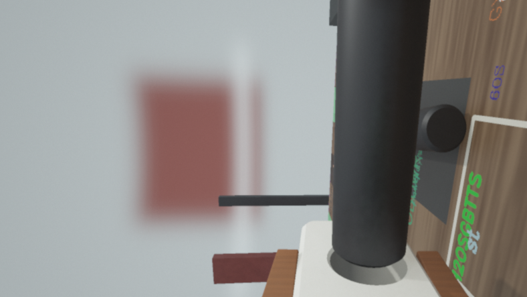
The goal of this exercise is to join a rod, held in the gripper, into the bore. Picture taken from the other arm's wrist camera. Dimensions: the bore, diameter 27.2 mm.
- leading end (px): [367, 249]
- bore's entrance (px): [367, 259]
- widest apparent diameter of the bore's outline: 78 px
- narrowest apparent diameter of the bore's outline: 41 px
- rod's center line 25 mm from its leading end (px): [371, 184]
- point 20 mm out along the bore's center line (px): [371, 206]
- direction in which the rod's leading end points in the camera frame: [-0.01, 0.97, 0.25]
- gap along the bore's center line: 1.8 mm
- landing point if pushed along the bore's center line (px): [367, 254]
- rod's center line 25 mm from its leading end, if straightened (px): [371, 184]

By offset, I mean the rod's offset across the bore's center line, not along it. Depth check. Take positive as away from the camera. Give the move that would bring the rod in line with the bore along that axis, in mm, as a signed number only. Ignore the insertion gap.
-3.3

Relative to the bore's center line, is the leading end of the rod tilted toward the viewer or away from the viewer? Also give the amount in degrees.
1 degree away

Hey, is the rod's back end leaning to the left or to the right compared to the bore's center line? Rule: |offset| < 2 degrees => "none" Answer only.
none
